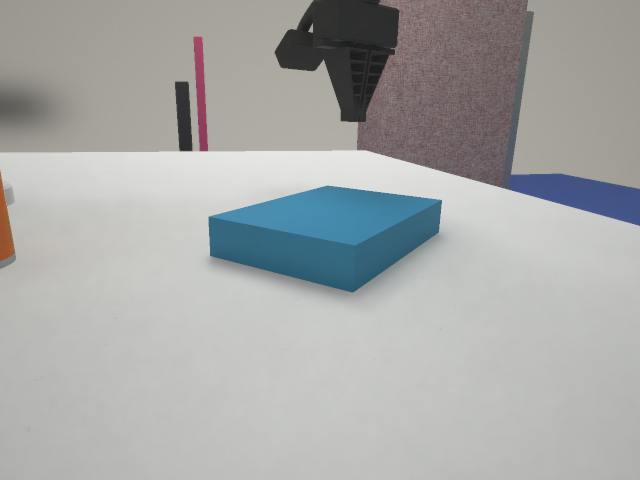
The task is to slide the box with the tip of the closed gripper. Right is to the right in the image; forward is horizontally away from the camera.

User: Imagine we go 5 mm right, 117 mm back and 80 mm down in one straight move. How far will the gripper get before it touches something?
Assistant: About 106 mm
